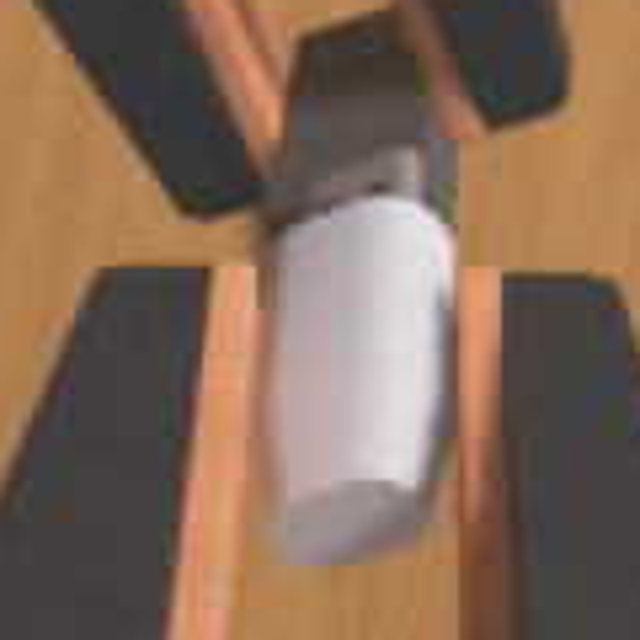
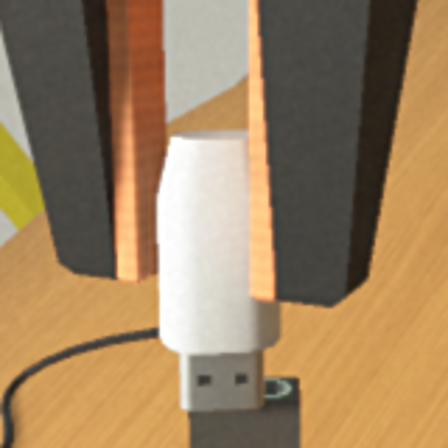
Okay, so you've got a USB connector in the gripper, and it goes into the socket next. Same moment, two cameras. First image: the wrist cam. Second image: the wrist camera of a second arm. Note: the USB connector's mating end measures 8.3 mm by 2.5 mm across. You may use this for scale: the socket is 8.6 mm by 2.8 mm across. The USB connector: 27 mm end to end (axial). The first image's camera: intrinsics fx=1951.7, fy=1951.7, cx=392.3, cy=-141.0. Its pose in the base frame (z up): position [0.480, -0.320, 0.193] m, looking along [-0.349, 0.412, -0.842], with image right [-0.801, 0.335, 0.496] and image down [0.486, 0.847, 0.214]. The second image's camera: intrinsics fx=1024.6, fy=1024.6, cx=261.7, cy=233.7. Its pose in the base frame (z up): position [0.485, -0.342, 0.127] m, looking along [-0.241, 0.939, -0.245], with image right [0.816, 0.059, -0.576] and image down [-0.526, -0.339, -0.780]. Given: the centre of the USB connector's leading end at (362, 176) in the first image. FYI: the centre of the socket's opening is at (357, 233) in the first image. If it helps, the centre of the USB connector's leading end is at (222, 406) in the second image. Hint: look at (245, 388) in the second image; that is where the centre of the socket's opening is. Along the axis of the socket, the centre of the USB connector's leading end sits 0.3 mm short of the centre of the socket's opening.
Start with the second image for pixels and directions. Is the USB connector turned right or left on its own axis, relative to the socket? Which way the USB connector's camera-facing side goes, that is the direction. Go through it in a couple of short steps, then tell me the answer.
Across its leading end, its midline runs from (181, 408) to (263, 404)
Matched to the socket, that would run from (181, 406) to (263, 406)
So it's rolled about 5° right
Answer: Right
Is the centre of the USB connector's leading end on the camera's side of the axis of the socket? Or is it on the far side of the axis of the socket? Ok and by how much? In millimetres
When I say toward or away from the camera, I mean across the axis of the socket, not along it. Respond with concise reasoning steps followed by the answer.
The second image: leading end at (222, 406), socket at (245, 388)
The first image: leading end at (362, 176), socket at (357, 233)
Let g be the gap along the axis, d the offset away from the second image's camera, and s the offset to the right in the second image
s ≈ -2.3 mm
In the second image it looks -1.8 mm out along the axis: 0.88 g + 0.48 d + 0.01 s = -1.8
In the first image it looks -0.2 mm across the axis (right is positive): 0.51 d - 0.86 s = -0.2
Solving: g = 0.3 mm, d = -4.3 mm
Answer: 4.3 mm to the camera's side
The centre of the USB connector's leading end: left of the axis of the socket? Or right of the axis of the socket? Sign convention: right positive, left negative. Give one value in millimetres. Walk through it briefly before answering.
Leading end at (222, 406), socket at (245, 388)
Gap along the axis ≈ 0.3 mm
Pushed straight in, it lands at (222, 408)
Its miss has a component of 22.6 px left
Scale that way ≈ 9.85 px/mm
Offset = 22.6 / 9.85 = 2.3 mm
Answer: -2.3
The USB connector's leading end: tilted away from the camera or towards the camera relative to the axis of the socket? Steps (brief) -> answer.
If it were straight, the USB connector would be seen about 61° from end-on
It's seen about 67° from end-on
Its tail end leans 67 - 61 = 6° away from the camera, so its leading end points towards the camera
Answer: Towards
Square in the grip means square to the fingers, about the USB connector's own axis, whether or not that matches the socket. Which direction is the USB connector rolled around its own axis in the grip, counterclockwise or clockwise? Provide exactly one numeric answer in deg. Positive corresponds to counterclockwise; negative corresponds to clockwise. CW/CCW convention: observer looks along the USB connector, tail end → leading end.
29
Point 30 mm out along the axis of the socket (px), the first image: (315, 595)
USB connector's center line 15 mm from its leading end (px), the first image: (355, 351)
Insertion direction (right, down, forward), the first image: [0.06, -0.46, 0.89]
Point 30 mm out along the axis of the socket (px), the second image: (243, 102)
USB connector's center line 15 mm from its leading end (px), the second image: (220, 261)
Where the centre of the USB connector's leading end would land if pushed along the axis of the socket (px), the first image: (362, 173)
